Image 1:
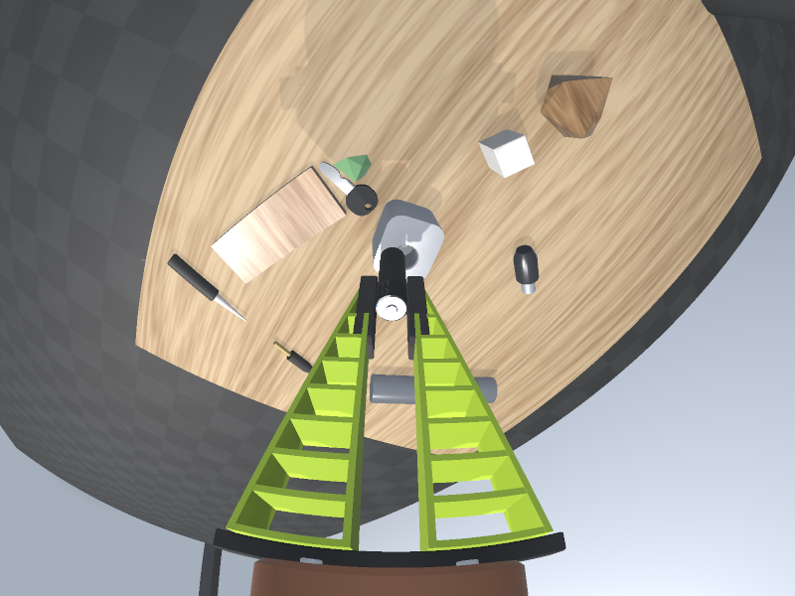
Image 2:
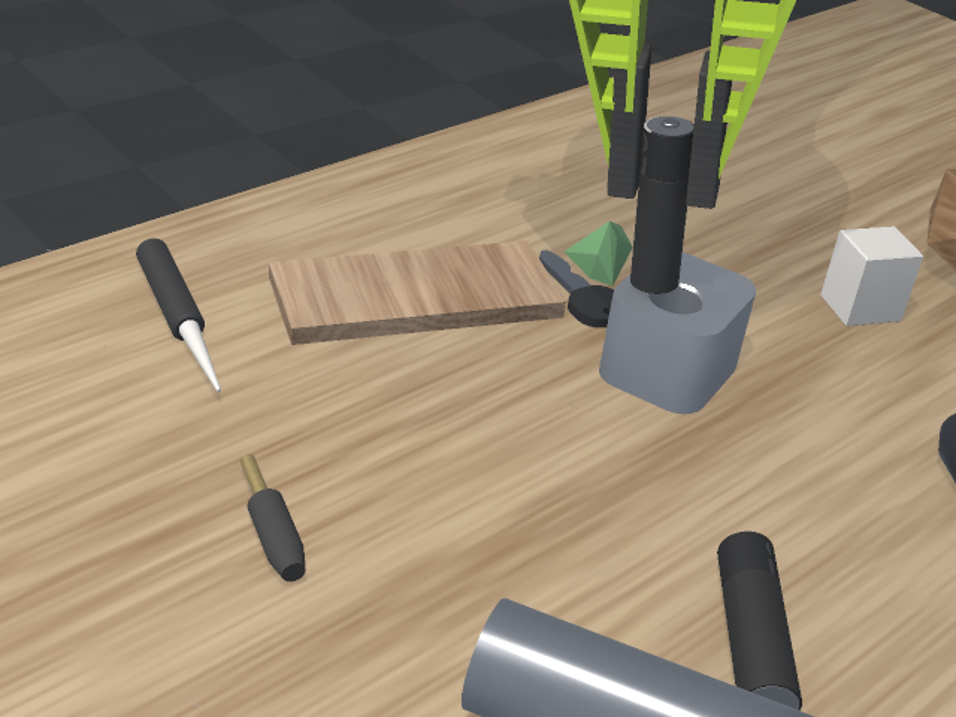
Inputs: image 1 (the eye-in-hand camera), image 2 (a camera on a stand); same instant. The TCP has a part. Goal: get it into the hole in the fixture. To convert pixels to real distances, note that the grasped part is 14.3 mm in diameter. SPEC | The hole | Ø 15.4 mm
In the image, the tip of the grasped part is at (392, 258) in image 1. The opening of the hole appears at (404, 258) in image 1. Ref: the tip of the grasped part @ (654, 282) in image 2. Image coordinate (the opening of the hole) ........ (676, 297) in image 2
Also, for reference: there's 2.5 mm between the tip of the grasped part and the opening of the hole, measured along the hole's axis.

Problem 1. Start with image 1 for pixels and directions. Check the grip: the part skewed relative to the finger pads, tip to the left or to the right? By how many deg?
0 degrees
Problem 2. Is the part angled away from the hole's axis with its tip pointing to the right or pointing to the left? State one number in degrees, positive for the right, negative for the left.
+5
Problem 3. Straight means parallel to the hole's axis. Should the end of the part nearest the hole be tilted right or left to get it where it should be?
left
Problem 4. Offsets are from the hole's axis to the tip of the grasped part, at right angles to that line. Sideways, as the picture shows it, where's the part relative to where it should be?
Too far left
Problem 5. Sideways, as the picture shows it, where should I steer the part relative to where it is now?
Further right
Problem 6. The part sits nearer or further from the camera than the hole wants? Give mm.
Nearer, 3.0 mm.
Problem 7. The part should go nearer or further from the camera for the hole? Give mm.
Further, 3.0 mm.
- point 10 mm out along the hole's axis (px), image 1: (406, 266)
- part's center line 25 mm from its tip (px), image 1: (392, 280)
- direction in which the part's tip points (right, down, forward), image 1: [-0.01, -0.55, 0.83]
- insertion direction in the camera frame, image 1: [-0.10, -0.58, 0.81]
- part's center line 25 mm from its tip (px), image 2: (661, 206)
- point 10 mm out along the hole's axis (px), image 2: (683, 269)
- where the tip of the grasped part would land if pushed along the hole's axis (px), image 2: (652, 289)
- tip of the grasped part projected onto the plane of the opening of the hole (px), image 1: (392, 256)
